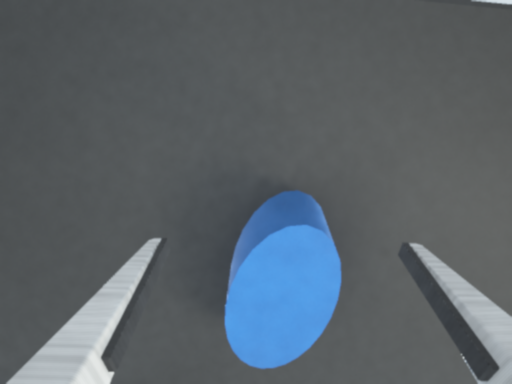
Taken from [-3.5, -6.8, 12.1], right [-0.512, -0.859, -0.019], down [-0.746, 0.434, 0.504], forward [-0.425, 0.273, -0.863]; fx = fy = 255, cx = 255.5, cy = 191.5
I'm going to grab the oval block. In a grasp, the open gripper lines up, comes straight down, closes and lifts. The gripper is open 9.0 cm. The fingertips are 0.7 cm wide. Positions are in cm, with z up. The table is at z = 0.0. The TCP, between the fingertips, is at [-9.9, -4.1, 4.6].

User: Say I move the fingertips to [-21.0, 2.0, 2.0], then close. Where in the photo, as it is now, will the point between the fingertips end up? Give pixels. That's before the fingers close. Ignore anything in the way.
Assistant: [277, 353]

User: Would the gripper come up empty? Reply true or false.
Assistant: true
